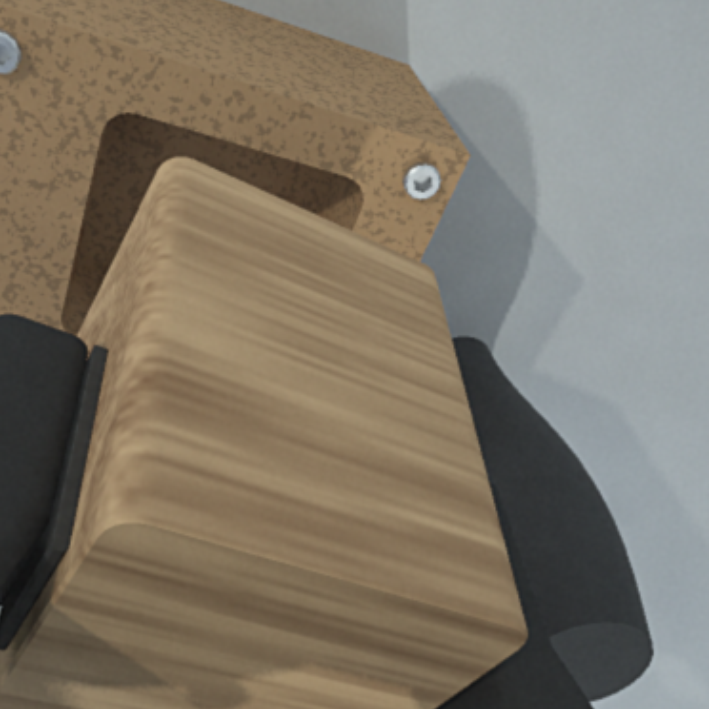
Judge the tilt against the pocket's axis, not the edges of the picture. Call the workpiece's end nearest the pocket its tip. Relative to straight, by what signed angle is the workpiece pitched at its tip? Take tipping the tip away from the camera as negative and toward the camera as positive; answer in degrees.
+8°
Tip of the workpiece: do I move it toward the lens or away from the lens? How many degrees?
Away from the lens, 8°
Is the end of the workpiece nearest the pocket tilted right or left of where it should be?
right
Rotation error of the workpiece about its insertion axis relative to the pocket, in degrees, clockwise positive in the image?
+9
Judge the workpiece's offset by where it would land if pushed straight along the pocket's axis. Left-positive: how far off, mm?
-5.0 mm
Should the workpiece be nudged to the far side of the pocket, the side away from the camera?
Yes
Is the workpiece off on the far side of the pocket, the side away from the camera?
No
